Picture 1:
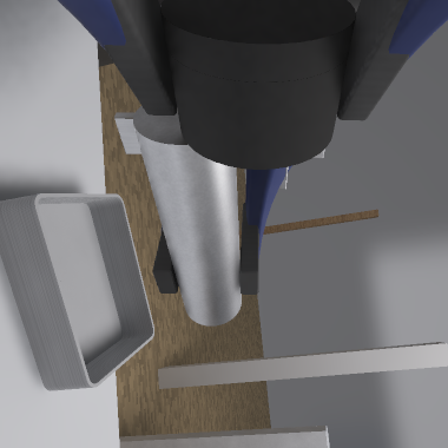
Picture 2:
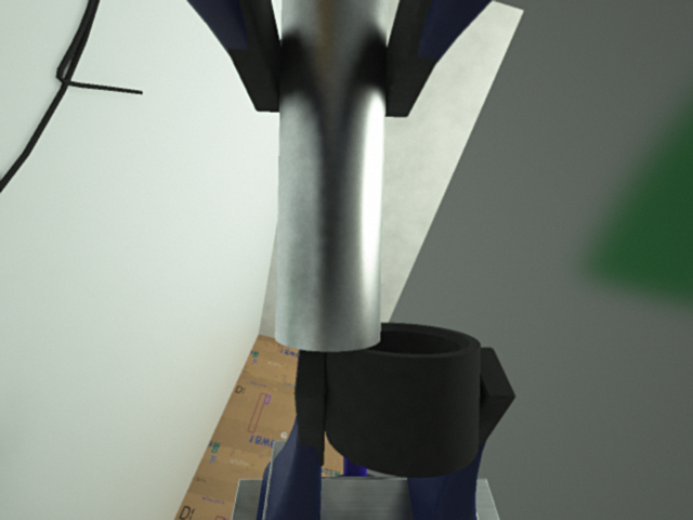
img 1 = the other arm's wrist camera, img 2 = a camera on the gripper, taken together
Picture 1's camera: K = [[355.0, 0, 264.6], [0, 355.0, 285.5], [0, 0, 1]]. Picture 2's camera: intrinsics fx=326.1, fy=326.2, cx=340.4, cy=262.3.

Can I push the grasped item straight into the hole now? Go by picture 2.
No. Shift the grasped item 18.1 mm to the right and 5.3 mm away from the viewer. Then push it straight in.
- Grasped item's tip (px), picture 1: (184, 116)
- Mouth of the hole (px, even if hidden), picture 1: (257, 123)
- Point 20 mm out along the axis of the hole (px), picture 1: (256, 189)
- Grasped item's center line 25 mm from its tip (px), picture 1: (196, 194)
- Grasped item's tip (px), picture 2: (328, 336)
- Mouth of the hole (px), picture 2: (400, 336)
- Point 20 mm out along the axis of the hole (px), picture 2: (402, 258)
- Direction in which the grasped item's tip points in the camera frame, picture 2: [-0.02, 1.00, 0.01]
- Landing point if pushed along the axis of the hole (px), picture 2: (327, 337)
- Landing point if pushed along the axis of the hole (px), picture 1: (184, 115)
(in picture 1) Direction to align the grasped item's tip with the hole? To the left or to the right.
Right
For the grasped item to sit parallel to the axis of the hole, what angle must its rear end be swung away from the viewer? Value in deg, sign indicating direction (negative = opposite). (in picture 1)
-1
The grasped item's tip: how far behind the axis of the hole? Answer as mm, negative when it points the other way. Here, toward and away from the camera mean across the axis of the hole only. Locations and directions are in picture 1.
5.2
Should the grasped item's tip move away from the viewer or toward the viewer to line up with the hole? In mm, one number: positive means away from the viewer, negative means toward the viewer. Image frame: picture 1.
-5.2
